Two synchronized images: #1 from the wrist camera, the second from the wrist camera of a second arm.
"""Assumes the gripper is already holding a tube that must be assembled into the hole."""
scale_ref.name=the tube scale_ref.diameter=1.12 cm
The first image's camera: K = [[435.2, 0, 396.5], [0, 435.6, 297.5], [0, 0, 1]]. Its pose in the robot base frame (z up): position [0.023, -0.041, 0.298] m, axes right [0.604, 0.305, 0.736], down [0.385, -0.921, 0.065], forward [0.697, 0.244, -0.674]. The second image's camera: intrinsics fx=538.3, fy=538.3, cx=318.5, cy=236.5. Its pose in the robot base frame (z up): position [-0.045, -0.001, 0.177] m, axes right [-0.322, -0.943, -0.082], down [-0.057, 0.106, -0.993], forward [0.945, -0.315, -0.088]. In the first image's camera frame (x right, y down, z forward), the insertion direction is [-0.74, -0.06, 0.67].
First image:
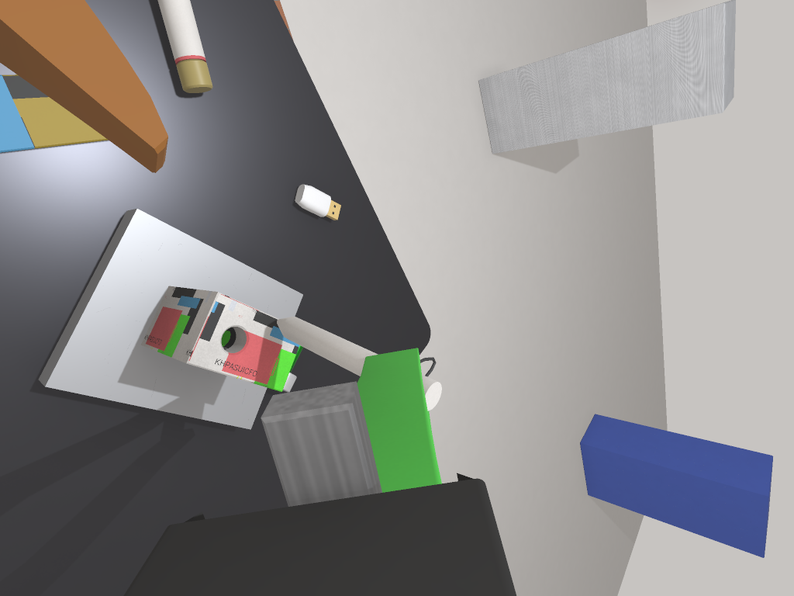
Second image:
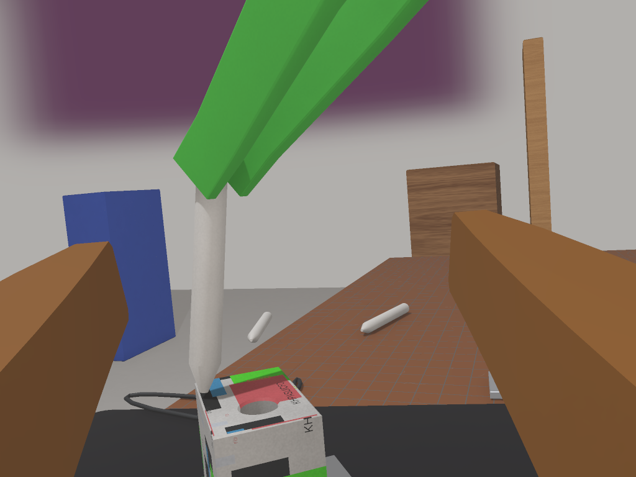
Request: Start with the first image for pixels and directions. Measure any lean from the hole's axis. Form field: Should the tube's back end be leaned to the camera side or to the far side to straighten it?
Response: The back end should be leaned 6.4° to the camera side.
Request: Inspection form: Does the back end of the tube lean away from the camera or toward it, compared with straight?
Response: The back end leans 6.4° away from the camera.
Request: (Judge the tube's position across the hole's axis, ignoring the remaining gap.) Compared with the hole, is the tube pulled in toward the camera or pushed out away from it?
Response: Pushed out
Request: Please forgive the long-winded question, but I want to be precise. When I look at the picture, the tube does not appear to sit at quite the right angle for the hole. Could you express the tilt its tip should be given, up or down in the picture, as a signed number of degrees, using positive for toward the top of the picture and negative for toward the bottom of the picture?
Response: -9.7°
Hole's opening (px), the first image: (235,340)
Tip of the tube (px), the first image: (279,321)
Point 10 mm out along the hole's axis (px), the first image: (245,342)
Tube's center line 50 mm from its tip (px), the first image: (348,355)
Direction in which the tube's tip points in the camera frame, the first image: [-0.76, -0.25, 0.60]
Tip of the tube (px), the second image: (203,392)
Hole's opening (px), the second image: (258,405)
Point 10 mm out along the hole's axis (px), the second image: (256,376)
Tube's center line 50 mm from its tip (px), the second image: (209,249)
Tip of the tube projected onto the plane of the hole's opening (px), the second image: (204,397)
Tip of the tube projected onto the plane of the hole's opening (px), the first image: (276,321)
